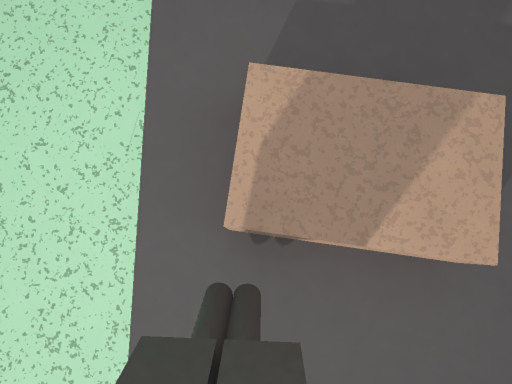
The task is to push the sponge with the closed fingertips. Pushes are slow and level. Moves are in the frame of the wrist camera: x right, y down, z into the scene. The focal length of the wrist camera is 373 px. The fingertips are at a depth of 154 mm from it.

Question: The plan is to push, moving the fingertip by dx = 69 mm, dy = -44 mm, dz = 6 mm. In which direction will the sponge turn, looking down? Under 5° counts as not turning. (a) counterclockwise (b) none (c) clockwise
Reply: a

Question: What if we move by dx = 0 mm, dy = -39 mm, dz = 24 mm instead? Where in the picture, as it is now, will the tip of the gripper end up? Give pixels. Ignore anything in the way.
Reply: (236, 202)

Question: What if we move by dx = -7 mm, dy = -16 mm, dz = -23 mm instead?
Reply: (210, 273)

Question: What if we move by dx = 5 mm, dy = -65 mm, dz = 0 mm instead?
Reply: (244, 141)
